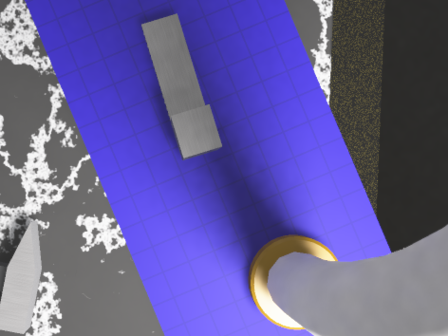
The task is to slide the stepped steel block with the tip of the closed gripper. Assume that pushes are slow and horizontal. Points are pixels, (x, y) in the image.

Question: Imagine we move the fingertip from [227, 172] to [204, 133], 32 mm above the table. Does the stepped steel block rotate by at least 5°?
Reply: No.
